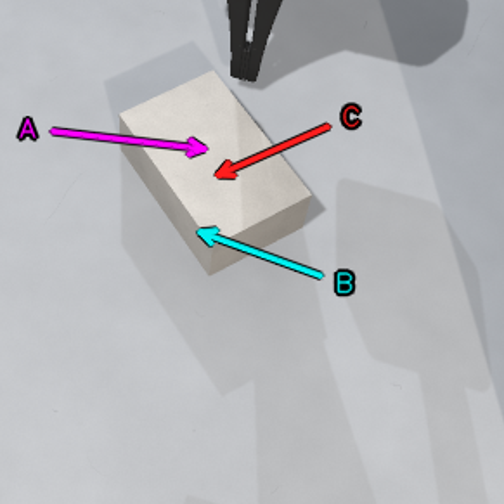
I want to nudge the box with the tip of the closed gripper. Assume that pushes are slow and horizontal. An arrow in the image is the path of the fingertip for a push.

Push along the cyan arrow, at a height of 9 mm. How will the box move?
It slides, and turns clockwise by about 25° (seen from above).
